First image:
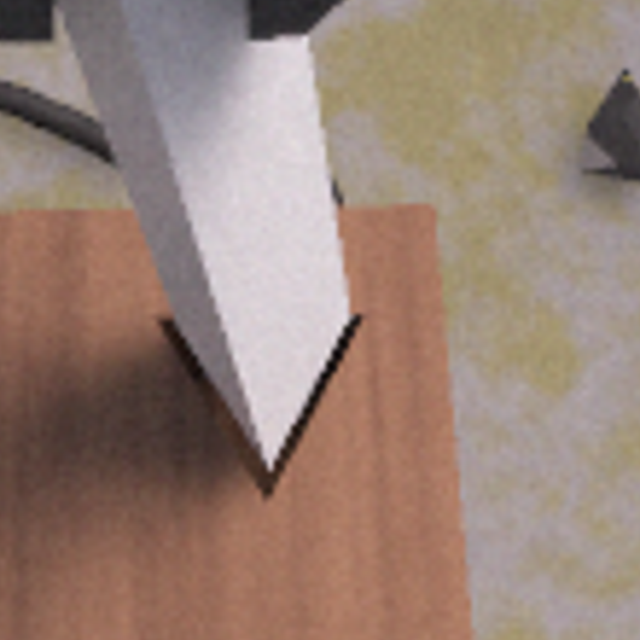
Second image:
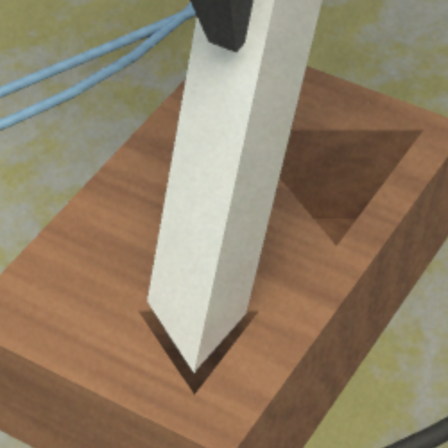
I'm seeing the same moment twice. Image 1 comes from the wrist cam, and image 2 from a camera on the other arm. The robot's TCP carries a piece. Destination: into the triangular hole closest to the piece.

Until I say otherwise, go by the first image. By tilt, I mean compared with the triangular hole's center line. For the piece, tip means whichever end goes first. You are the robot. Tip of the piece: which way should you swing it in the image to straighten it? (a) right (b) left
b
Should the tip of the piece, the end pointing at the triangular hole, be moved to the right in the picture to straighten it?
No
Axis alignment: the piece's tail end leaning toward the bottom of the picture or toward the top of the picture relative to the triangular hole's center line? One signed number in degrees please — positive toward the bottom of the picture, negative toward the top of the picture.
-7
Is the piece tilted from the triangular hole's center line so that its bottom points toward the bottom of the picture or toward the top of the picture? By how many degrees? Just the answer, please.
7° down
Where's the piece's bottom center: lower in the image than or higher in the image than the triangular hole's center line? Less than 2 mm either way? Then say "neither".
neither
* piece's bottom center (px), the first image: (265,369)
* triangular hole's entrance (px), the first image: (262,376)
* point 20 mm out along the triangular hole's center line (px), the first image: (268,333)
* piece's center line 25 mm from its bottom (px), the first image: (243,289)
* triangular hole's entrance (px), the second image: (197,338)
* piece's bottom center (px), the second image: (195,328)
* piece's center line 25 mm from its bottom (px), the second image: (212,249)
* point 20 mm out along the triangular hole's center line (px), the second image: (193,279)
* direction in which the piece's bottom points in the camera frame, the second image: [-0.15, 0.72, 0.68]
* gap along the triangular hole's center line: 4 mm
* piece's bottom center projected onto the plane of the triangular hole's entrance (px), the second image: (196,338)
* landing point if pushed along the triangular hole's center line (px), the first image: (264,376)
